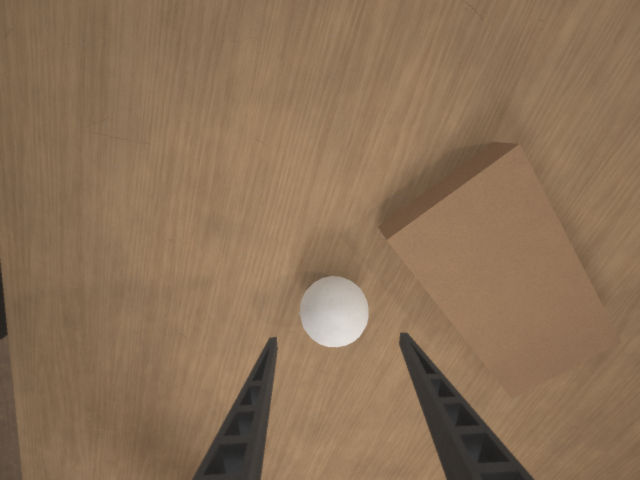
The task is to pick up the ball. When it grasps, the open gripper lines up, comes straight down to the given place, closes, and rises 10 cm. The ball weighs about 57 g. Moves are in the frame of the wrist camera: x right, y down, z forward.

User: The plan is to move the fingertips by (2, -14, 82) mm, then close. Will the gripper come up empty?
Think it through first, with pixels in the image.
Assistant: Open fingertips: (296, 286) and (372, 283)
Their height above the table: 32 mm
Way in: clear.
The fingers overlap it by 12 mm from their tips.
They meet a corner or a slope.
That's too steep for friction to hold.
Answer: Yes.
